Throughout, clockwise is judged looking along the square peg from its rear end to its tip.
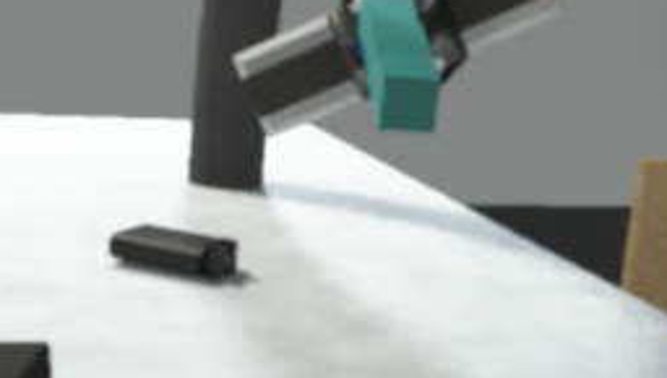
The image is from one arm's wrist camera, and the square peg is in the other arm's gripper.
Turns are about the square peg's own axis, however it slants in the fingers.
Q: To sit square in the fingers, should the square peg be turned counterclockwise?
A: no
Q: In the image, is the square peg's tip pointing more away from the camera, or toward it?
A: toward
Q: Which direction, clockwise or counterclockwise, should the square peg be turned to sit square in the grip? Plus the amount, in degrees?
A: clockwise, 29°
